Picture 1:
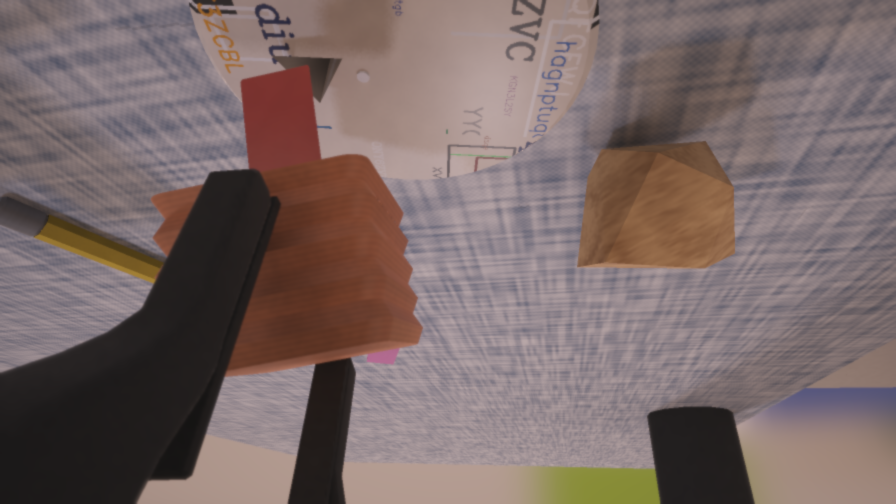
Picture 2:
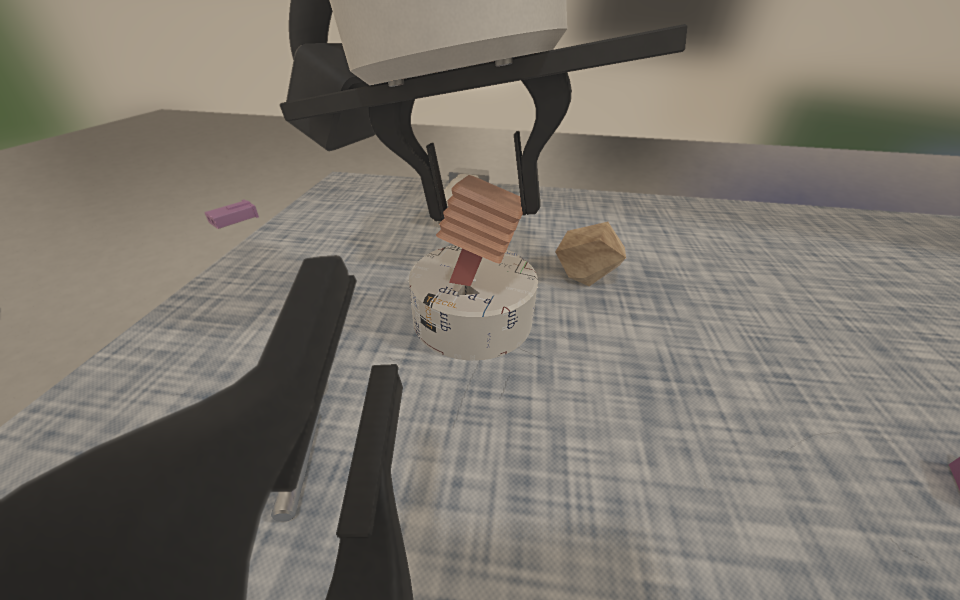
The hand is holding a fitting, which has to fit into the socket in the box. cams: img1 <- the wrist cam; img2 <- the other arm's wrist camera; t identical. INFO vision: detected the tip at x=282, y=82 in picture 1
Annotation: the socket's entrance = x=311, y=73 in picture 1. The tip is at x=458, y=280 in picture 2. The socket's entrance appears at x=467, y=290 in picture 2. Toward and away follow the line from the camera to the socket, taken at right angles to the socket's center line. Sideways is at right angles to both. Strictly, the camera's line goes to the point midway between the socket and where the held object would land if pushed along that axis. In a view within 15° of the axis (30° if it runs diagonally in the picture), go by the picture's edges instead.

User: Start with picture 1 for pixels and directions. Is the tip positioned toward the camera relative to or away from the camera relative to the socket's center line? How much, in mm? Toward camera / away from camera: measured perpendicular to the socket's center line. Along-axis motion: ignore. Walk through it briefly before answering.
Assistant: Picture 1: tip at x=282, y=82, socket at x=311, y=73
Picture 2: tip at x=458, y=280, socket at x=467, y=290
Let g be the gap along the axis, d the offset away from picture 1's camera, and s the offset to the right in picture 1
s ≈ -3.6 mm
In picture 1 it looks 2.6 mm out along the axis: 0.69 g + 0.72 d + 0.02 s = 2.6
In picture 2 it looks 4.0 mm out along the axis: 0.81 g - 0.42 d + 0.4 s = 4.0
Solving: g = 5.8 mm, d = -1.8 mm
Answer: 1.8 mm toward
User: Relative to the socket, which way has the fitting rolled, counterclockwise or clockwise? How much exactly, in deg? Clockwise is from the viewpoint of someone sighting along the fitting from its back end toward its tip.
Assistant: 7 degrees counterclockwise
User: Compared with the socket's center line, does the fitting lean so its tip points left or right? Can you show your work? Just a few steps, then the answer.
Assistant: Tip at x=282, y=82
30 mm back along its center line: x=306, y=280
If it were straight, that would be at x=231, y=262
The difference has a component of 79.0 px right
At about 8.39 px/mm, that's 79.0 / 8.39 = 9.4 mm
Its back end leans asin(9.4 / 30) = 18° that way, so its tip points left
Answer: Left
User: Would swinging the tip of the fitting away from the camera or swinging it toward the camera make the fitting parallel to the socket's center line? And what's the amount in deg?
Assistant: 9 degrees away
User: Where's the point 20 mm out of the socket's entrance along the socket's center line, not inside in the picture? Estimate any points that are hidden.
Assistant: x=286, y=173
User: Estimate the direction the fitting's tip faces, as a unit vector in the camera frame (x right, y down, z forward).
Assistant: [-0.18, -0.96, 0.21]
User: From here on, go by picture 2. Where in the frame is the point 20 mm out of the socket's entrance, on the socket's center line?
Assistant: x=467, y=250
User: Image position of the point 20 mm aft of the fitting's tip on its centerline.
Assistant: x=474, y=239
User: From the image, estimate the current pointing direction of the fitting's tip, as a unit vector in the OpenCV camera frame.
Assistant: [-0.35, 0.81, 0.47]
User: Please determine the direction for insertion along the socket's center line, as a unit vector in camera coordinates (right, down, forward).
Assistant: [-0.03, 0.80, 0.61]
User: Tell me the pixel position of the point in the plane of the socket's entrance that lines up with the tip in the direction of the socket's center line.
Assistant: x=458, y=291
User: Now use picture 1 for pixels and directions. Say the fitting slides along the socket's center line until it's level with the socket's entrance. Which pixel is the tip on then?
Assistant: x=290, y=56
